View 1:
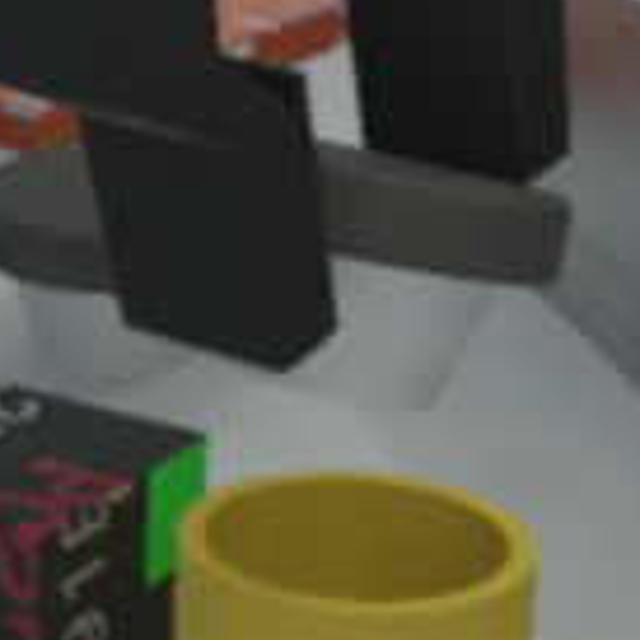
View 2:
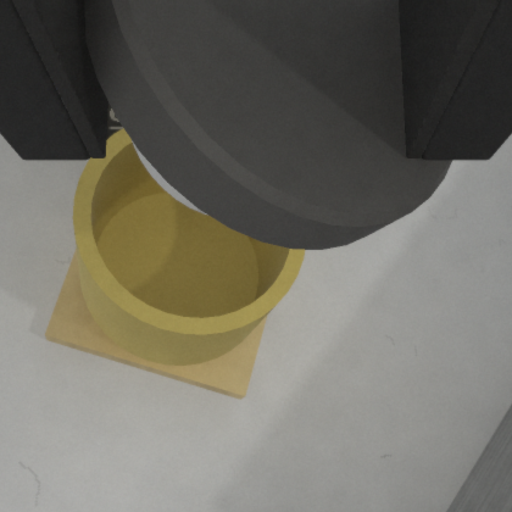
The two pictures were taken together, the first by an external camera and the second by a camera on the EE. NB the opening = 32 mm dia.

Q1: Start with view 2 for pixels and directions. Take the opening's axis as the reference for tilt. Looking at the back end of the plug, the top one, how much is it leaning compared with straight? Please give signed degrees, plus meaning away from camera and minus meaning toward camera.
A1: +5°
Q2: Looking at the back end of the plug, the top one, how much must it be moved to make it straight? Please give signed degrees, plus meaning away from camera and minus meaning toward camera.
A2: -5°
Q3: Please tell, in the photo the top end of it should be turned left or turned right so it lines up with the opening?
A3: left
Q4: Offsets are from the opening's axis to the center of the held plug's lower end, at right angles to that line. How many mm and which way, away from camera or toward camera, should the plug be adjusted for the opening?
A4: 5.6 mm toward the camera.
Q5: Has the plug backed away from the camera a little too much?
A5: Yes
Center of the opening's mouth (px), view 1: (355, 538)
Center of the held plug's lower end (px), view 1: (316, 381)
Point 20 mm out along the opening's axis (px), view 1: (361, 359)
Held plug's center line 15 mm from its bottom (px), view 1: (344, 242)
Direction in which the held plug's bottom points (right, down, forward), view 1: [-0.19, 0.98, 0.06]
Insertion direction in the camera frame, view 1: [0.02, 0.96, 0.26]
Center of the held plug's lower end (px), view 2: (213, 132)
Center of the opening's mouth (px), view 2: (194, 220)
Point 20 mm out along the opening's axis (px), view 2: (216, 156)
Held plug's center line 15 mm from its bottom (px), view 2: (271, 68)
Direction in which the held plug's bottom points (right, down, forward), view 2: [-0.50, 0.17, 0.85]
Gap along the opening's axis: 16.0 mm
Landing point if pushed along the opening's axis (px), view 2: (196, 186)
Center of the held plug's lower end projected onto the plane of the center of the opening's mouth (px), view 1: (311, 522)
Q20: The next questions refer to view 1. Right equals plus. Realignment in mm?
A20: 4.6 mm
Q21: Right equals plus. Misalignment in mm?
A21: -4.6 mm
